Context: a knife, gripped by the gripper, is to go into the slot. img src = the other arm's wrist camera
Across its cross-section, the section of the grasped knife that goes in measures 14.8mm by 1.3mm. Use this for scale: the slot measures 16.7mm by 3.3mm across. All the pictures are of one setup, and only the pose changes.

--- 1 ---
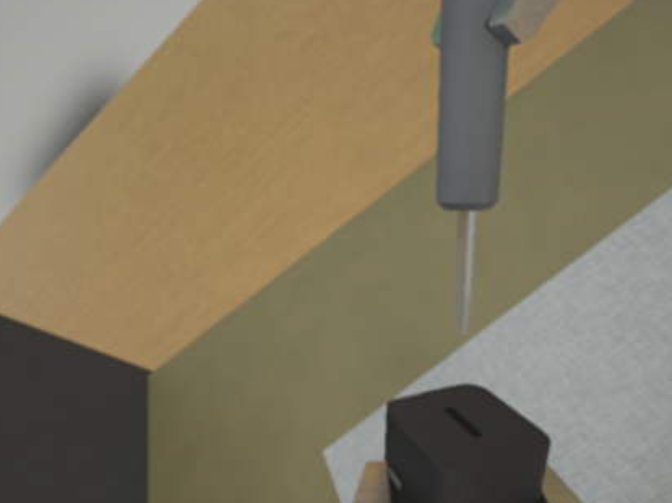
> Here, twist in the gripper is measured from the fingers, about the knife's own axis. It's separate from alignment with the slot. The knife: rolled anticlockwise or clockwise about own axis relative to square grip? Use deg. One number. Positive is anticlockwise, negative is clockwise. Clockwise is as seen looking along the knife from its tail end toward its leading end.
-23.3

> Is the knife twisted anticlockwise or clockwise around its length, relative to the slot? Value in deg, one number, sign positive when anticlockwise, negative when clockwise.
-23.3

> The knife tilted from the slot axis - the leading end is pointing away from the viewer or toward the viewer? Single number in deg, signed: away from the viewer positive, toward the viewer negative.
-3.9

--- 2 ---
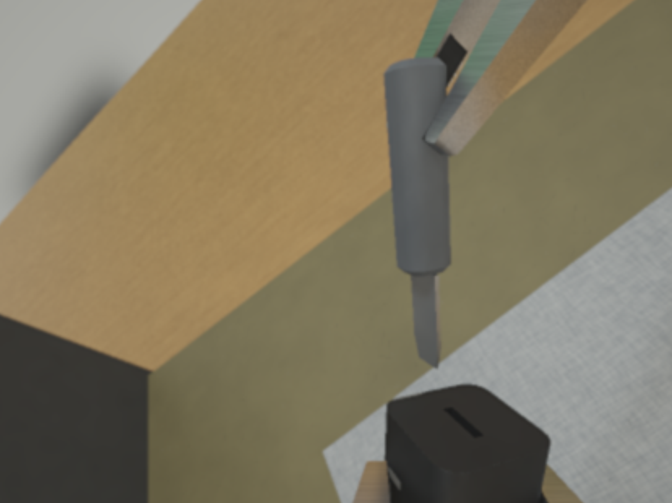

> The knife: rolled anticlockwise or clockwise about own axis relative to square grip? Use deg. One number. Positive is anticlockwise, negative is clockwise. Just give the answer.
1.8

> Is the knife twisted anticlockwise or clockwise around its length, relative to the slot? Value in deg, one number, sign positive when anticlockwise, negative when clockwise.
1.0
